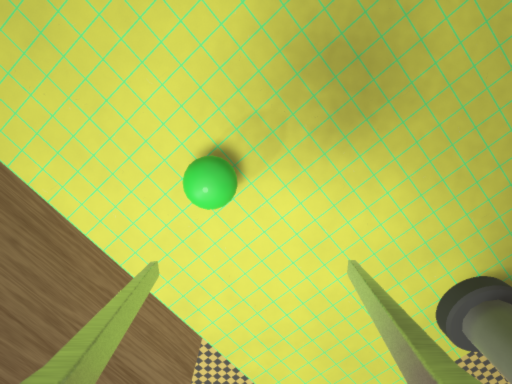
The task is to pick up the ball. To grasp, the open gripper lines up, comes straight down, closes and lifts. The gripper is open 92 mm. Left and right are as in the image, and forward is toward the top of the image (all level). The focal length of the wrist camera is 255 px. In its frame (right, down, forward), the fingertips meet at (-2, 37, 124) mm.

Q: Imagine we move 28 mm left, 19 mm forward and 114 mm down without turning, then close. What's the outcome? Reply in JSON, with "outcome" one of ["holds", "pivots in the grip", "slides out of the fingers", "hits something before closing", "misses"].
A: {"outcome": "holds"}

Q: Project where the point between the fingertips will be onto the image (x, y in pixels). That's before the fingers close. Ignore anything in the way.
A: (223, 177)

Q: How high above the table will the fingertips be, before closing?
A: 30 mm
